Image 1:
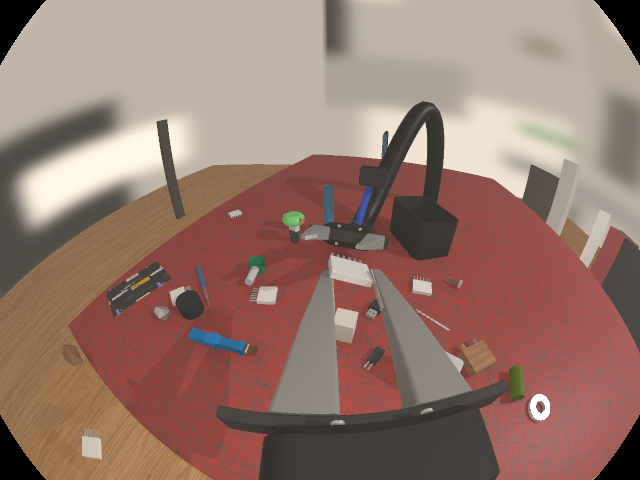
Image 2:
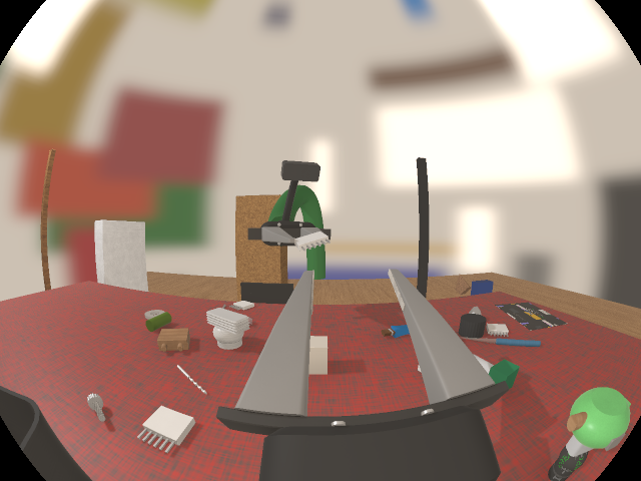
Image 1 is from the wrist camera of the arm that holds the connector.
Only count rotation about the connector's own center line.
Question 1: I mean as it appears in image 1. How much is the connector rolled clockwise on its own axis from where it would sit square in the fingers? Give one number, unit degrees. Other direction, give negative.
17
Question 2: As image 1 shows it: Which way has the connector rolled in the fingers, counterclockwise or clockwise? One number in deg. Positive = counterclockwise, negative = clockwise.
-17
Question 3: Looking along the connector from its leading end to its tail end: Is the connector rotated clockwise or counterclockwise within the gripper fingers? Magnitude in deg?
Counterclockwise, 17°
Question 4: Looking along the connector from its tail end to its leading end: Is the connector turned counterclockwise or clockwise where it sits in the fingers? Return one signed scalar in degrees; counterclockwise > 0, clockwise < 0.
-17
